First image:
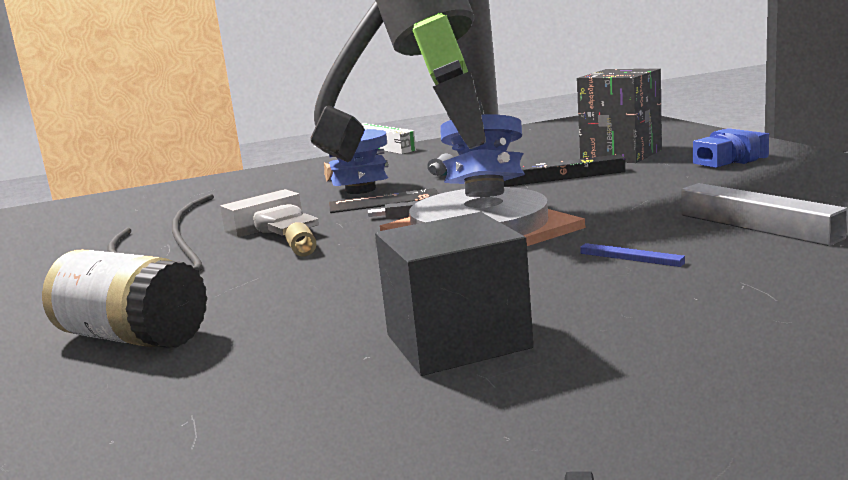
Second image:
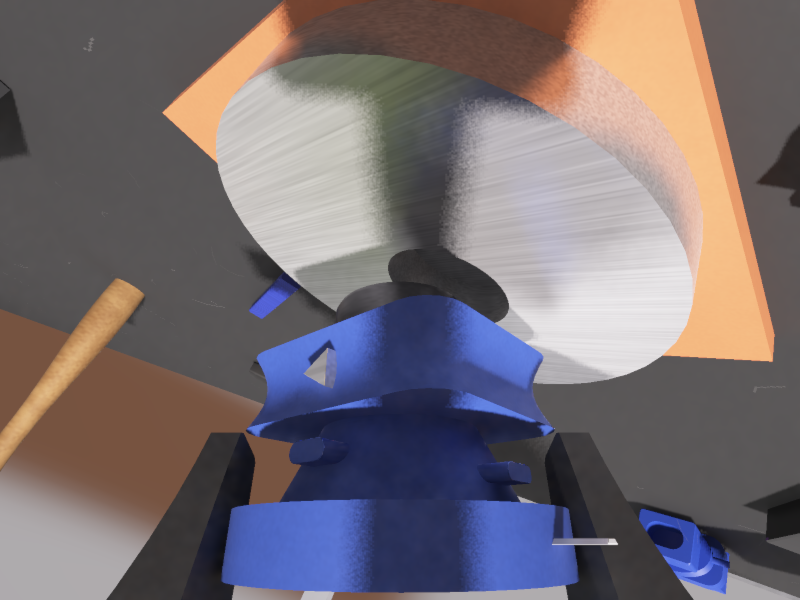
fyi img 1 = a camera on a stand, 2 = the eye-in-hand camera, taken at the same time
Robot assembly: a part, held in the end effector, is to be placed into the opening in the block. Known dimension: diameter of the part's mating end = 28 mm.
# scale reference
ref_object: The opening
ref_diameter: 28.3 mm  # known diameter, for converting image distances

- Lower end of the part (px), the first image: (484,194)
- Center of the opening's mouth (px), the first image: (483,202)
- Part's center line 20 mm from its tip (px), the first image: (483,166)
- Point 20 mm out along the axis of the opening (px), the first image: (481,175)
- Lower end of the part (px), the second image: (400,311)
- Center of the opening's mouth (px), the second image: (446,290)
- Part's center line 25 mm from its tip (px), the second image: (400,425)
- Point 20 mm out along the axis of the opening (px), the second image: (411,369)
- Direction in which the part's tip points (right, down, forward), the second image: [0.00, -0.89, 0.46]
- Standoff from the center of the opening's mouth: 7.9 mm
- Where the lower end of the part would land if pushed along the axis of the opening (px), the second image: (413,282)
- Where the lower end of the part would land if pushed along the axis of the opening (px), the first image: (485,205)

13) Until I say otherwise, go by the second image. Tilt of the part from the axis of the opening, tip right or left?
Left

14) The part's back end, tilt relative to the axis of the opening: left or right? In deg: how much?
23.0° right

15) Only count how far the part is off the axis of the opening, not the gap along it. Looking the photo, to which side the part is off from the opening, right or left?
Left

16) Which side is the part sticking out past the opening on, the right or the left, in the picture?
left

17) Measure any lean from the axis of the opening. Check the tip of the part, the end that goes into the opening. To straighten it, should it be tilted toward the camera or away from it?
Toward the camera

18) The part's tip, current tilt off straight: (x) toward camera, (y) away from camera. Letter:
y

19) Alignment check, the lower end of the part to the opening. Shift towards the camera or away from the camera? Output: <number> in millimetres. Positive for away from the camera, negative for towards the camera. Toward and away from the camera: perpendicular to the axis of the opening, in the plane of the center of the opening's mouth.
-3.2

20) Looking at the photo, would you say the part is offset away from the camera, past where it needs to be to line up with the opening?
Yes

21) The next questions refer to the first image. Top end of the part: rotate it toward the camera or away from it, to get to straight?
Toward
